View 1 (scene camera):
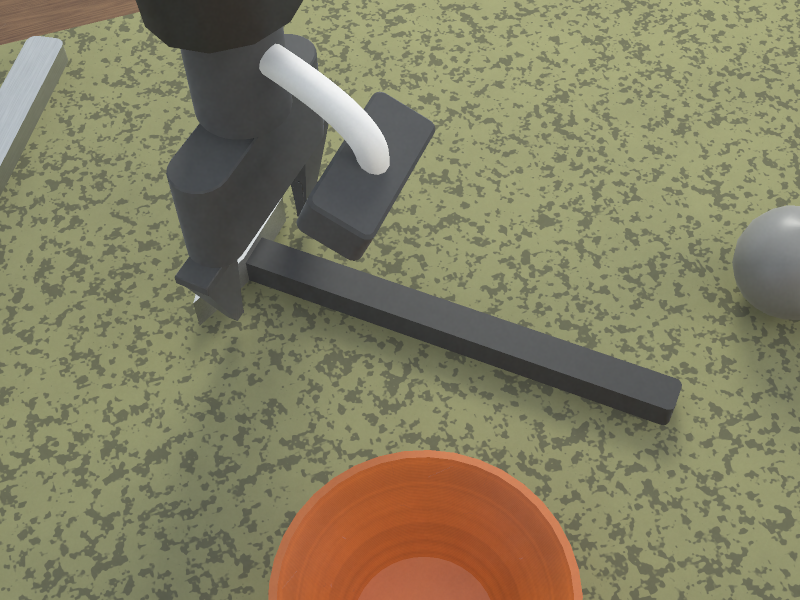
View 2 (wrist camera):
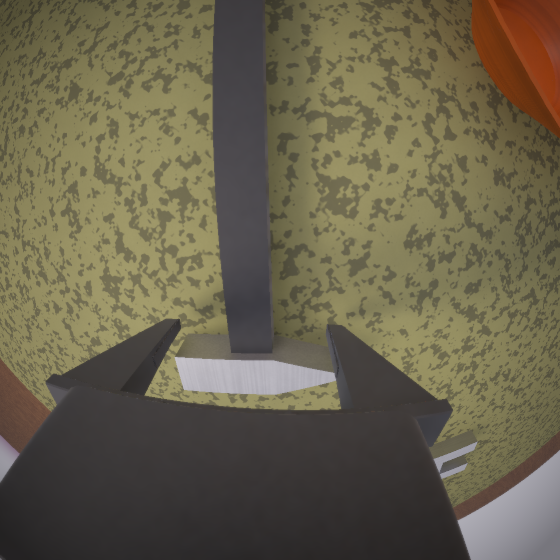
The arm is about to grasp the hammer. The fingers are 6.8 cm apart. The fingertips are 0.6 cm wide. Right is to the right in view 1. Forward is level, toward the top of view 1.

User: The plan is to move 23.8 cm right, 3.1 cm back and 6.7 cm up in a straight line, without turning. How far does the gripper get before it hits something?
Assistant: All the way
